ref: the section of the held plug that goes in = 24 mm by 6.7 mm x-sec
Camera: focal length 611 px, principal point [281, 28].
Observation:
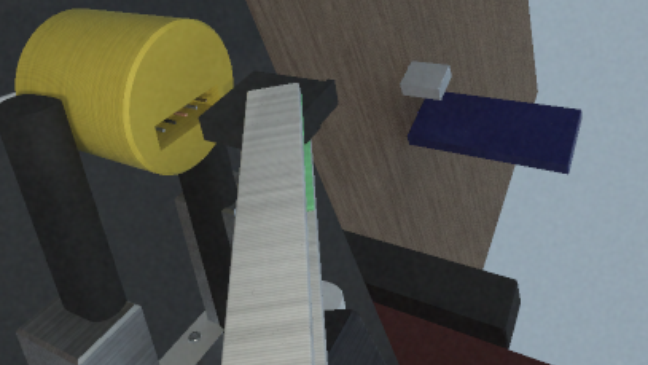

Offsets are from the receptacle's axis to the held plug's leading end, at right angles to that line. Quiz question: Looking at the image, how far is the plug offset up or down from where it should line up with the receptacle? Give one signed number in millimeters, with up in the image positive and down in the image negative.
+5 mm
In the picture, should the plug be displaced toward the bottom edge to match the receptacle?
Yes
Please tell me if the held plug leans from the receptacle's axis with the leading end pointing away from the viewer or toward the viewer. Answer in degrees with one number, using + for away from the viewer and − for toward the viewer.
0.0
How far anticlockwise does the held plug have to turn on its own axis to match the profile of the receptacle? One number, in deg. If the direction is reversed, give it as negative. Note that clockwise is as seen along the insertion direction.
-4.5
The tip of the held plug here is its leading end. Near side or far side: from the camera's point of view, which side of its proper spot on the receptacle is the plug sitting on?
Far side
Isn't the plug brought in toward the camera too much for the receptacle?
No
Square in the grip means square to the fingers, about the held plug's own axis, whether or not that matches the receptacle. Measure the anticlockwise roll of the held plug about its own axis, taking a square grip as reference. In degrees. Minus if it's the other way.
-2.5
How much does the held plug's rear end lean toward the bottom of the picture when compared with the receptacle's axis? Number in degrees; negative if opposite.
0.0
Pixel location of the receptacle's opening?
[190, 116]
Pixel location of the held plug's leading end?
[229, 103]
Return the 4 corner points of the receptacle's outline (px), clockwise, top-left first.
[154, 126], [217, 84], [221, 107], [160, 151]
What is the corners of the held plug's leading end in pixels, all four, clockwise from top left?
[197, 117], [252, 70], [257, 91], [203, 140]
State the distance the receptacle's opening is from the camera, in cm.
16.4 cm
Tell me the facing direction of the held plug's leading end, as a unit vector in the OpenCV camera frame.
[-0.83, -0.08, 0.56]
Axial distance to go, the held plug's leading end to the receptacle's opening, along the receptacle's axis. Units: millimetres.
9 mm
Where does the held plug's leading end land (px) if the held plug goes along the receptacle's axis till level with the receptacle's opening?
[203, 98]
